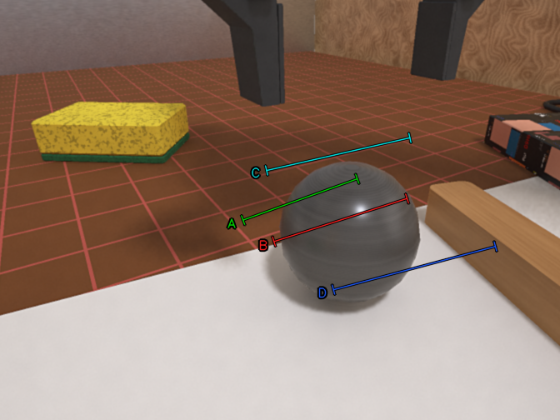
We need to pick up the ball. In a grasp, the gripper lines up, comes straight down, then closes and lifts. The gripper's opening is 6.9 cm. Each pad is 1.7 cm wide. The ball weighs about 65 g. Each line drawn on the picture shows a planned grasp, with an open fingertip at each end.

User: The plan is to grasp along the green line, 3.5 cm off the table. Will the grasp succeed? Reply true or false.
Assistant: false
